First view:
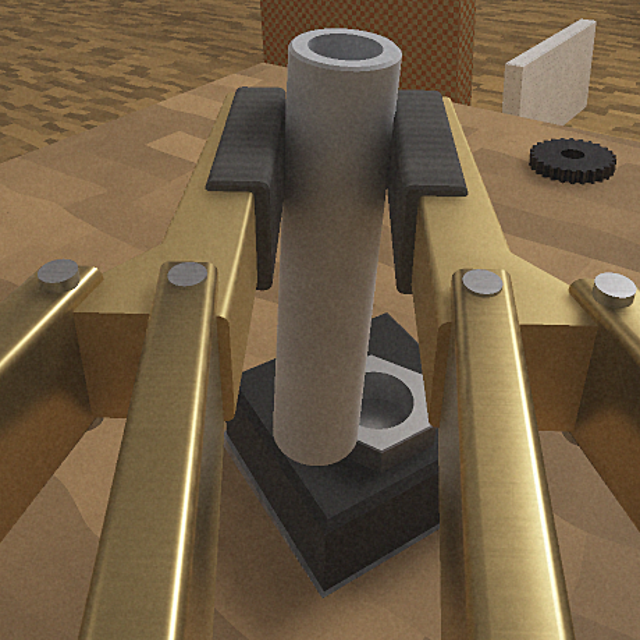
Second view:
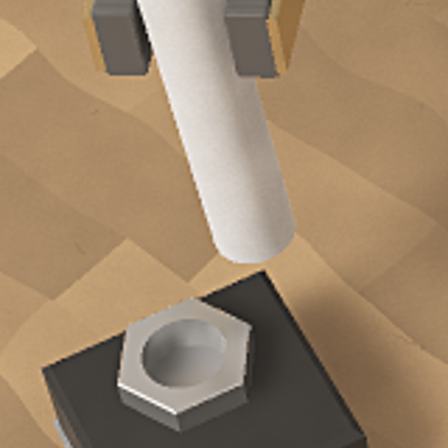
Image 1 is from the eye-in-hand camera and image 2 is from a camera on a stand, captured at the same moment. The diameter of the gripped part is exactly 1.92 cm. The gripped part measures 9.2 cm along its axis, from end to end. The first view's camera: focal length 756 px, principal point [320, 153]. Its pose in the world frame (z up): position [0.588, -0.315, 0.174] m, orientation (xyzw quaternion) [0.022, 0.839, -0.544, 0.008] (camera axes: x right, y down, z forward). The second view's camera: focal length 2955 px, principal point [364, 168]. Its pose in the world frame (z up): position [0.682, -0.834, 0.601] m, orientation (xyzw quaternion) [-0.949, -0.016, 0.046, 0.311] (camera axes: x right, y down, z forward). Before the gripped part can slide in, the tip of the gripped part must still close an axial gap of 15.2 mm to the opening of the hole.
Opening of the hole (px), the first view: [376, 399]
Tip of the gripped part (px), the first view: [315, 430]
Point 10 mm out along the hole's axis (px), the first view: [377, 371]
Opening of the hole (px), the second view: [184, 353]
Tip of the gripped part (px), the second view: [254, 231]
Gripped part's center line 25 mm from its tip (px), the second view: [233, 160]
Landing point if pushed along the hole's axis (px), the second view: [264, 272]
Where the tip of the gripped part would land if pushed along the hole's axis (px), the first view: [315, 475]
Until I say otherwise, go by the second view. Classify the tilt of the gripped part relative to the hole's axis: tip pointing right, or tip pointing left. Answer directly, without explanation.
Right
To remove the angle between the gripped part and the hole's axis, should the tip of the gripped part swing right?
No
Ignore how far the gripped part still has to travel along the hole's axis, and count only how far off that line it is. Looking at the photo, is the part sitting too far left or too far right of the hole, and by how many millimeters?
Too far right, 23 mm
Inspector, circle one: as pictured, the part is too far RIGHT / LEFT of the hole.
Right
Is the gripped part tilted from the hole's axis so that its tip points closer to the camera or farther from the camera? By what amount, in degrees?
1° closer
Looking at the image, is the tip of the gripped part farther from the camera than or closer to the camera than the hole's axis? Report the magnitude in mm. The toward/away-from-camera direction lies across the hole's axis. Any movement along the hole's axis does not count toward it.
18 mm farther
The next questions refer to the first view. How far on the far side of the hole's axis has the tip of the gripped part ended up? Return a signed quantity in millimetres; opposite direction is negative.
-25
